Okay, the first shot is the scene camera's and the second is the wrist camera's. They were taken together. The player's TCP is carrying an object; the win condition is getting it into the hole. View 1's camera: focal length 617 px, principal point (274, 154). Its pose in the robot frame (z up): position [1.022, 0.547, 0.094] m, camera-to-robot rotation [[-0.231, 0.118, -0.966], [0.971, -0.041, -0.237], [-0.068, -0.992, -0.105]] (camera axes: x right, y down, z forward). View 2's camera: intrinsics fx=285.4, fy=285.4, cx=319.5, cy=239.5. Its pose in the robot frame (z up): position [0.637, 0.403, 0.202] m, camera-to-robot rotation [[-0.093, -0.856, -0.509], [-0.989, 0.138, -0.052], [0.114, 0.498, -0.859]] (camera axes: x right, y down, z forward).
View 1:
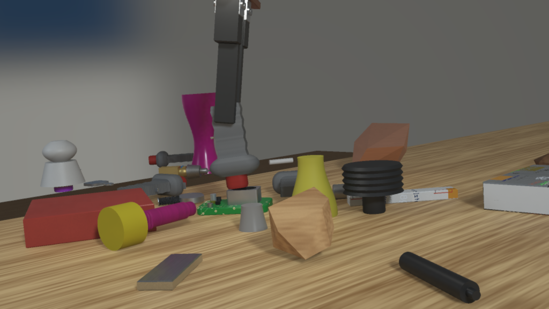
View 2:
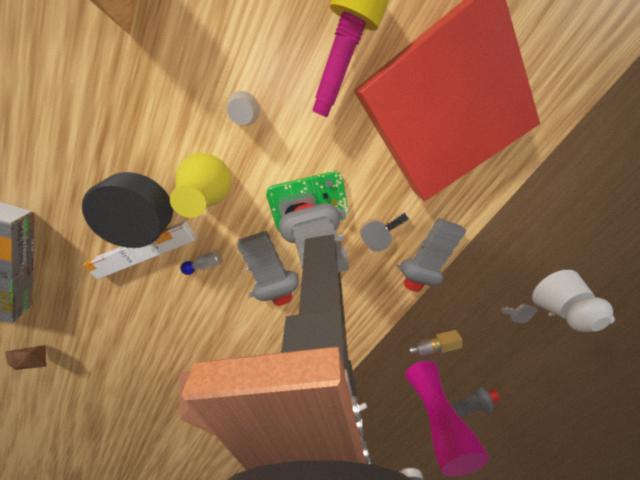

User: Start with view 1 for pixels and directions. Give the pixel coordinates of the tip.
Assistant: (238, 187)
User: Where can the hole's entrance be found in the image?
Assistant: (243, 188)
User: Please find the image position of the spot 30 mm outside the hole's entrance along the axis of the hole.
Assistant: (241, 151)
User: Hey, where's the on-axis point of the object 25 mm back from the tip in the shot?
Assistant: (233, 156)
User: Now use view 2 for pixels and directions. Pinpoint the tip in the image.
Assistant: (305, 211)
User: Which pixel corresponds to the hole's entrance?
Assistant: (299, 213)
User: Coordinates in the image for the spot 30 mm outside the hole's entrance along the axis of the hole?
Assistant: (301, 233)
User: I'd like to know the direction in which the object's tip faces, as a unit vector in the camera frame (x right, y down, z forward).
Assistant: [-0.21, -0.52, 0.83]
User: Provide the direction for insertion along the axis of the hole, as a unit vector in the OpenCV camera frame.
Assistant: [-0.11, -0.50, 0.86]
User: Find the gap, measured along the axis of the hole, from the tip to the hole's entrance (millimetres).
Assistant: 0.9
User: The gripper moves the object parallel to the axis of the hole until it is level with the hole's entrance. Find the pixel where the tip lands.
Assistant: (305, 211)
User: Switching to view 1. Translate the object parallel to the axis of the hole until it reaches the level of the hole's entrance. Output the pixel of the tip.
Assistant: (238, 188)
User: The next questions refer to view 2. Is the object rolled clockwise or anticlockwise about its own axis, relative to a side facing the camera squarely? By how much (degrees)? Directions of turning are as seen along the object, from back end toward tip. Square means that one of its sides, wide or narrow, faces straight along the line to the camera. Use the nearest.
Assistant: 6 degrees clockwise
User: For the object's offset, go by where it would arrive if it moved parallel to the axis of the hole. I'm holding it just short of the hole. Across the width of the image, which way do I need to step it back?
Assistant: To the left.
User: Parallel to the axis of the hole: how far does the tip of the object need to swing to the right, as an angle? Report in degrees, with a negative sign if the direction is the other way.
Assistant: 5
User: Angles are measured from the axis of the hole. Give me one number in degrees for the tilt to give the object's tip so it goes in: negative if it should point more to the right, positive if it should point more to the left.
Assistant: -5°
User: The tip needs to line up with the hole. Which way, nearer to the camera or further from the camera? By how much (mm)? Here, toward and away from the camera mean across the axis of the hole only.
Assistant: 0.9 mm further
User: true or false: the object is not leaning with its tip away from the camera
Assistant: true
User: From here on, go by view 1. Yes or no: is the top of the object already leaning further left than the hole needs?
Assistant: yes
